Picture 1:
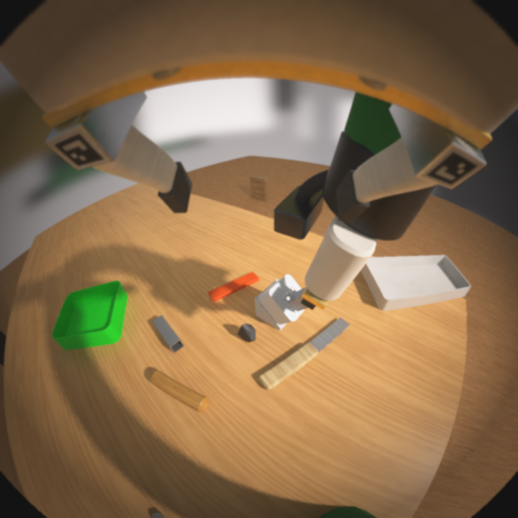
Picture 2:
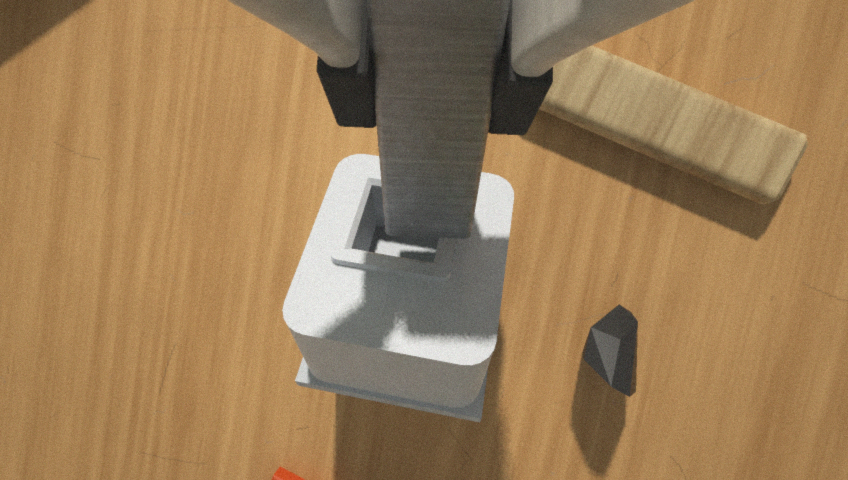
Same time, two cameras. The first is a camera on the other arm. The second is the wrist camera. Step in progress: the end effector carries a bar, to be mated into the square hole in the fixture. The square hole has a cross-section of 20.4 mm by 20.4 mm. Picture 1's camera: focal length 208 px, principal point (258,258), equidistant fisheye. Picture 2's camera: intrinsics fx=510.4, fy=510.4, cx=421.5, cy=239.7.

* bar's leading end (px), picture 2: (429,202)
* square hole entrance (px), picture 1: (295,299)
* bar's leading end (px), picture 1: (296,301)
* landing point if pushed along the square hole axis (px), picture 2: (428,217)
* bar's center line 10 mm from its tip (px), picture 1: (300,300)
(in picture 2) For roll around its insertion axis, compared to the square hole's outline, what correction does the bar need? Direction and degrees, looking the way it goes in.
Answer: Clockwise 9°
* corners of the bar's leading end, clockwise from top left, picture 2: (391,169), (470,173), (471,239), (384,235)
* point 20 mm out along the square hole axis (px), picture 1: (304,295)
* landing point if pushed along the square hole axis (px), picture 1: (293,303)
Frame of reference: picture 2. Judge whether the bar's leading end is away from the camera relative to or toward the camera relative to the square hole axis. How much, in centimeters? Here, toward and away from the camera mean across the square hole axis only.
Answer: away, 0.1 cm
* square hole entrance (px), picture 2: (401,218)
